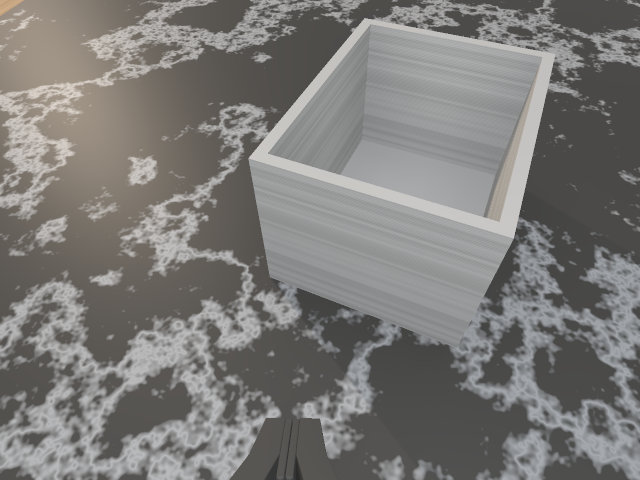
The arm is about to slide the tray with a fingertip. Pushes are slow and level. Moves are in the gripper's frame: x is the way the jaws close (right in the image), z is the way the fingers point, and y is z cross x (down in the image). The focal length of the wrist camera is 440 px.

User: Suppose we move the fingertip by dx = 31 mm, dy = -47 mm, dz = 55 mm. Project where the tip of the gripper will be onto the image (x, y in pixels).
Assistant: [382, 246]

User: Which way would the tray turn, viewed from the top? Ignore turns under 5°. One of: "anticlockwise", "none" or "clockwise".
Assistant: none

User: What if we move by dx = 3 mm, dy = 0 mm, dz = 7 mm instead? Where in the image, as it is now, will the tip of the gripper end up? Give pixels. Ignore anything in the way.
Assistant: [304, 429]

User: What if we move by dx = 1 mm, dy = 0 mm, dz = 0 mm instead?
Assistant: [297, 443]

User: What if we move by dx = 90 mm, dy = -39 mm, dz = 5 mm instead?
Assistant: [616, 310]
